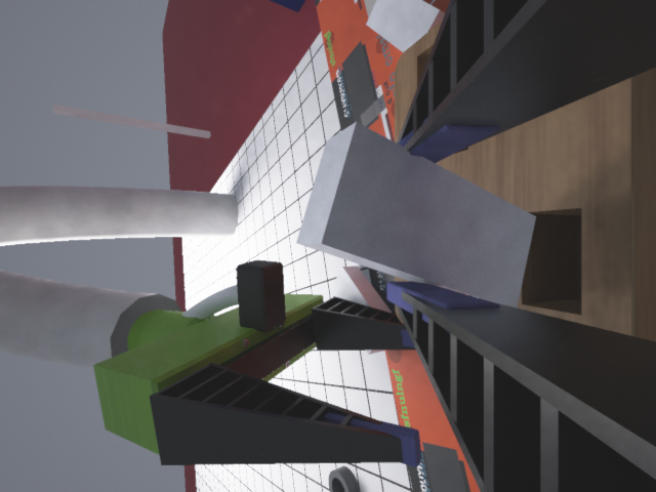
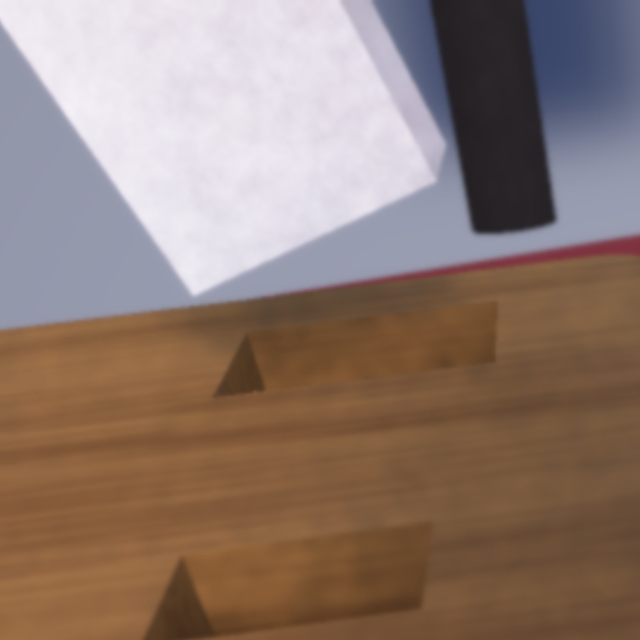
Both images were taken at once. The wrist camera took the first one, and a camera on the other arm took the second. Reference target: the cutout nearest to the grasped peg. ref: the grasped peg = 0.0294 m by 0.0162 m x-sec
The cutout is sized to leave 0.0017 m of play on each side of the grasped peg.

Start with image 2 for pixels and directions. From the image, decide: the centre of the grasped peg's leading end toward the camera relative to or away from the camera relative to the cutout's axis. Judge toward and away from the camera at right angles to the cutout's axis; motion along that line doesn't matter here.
toward

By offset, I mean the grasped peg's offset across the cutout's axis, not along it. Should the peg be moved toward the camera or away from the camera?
away from the camera

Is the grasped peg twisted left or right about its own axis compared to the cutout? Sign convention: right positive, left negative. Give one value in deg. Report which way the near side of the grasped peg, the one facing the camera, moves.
0

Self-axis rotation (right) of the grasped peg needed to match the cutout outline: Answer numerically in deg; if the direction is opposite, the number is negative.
0

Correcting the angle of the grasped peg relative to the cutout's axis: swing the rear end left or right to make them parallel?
right
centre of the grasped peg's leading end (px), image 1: (502, 261)
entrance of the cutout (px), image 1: (549, 259)
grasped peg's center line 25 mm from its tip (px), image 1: (445, 237)
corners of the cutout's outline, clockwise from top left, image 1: (521, 212), (581, 207), (581, 315), (521, 304)
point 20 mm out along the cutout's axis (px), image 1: (506, 261)
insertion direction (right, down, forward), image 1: [0.92, 0.00, 0.39]
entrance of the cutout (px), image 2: (364, 346)
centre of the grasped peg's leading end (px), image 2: (324, 217)
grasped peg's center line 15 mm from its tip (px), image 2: (245, 86)
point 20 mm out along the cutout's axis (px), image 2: (320, 182)
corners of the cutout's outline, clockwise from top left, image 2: (246, 331), (498, 300), (494, 362), (212, 398)
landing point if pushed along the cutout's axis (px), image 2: (362, 358)
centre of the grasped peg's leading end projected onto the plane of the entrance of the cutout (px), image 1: (538, 260)
